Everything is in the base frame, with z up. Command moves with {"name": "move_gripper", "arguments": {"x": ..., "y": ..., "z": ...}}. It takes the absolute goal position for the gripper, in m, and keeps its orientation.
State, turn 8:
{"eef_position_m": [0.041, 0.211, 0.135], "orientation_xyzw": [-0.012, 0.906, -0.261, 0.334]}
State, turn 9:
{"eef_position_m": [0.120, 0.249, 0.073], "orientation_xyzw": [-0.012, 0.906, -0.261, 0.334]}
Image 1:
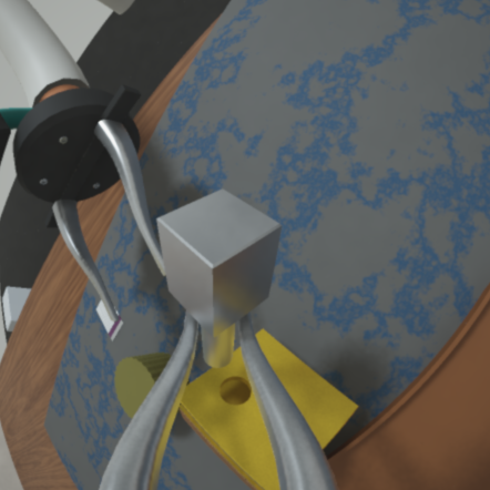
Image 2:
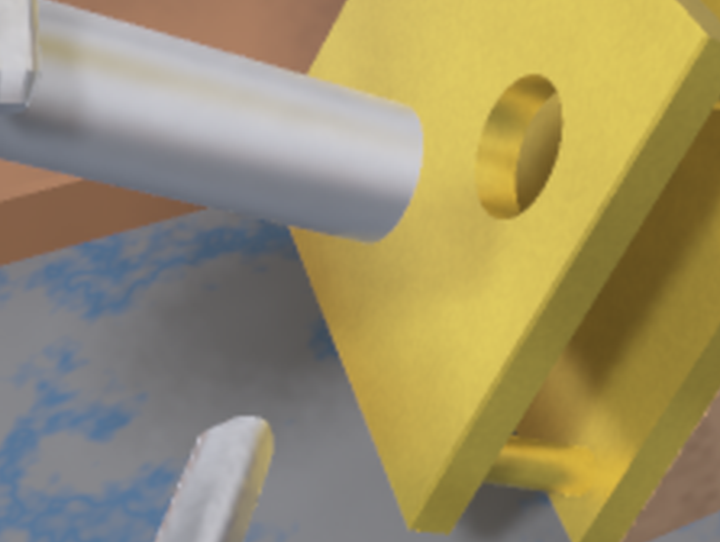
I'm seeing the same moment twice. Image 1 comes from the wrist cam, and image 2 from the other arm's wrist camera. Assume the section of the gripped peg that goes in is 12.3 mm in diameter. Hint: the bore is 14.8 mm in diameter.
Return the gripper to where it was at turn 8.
{"name": "move_gripper", "arguments": {"x": 0.041, "y": 0.211, "z": 0.135}}
